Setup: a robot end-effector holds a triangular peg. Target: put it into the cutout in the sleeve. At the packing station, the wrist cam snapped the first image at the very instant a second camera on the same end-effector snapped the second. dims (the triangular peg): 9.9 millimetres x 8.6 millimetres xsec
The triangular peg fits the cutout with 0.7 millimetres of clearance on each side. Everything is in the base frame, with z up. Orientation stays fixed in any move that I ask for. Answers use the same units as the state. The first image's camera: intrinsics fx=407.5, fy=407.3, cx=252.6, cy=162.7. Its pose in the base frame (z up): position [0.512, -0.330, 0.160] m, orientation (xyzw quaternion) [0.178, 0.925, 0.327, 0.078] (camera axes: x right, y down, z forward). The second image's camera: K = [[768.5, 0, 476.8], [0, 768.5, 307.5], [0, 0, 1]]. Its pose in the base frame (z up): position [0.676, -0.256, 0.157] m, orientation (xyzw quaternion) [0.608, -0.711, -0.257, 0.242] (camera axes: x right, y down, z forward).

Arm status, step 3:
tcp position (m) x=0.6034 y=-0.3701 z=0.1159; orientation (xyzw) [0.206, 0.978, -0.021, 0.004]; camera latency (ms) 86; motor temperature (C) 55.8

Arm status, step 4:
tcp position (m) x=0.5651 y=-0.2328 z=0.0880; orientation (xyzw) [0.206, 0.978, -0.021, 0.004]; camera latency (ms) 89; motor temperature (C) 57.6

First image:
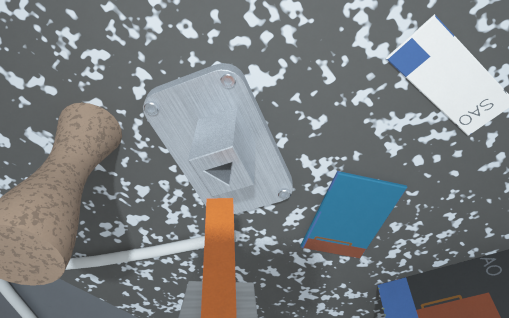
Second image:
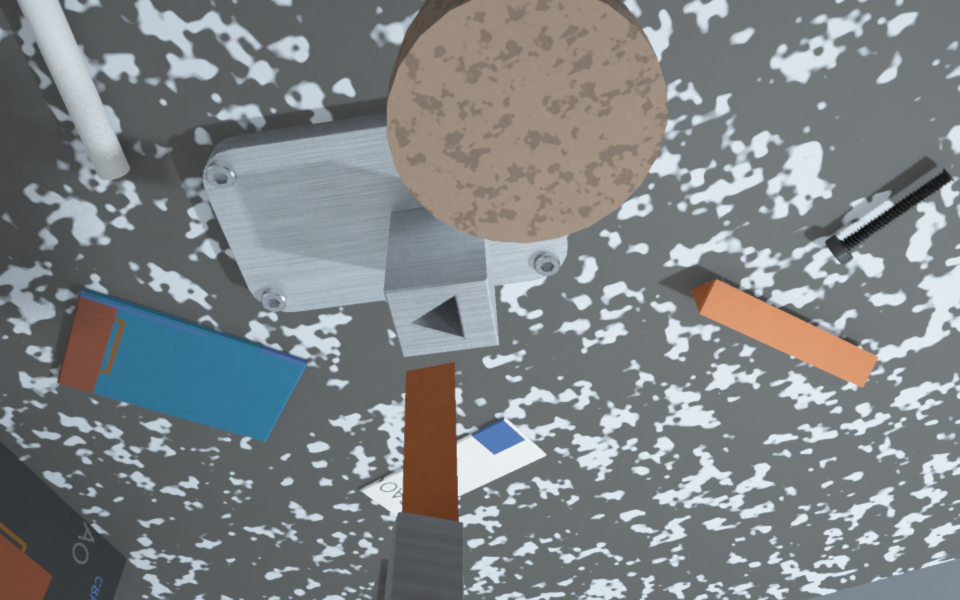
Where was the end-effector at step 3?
x=0.6034 y=-0.3701 z=0.1159
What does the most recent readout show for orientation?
[0.206, 0.978, -0.021, 0.004]
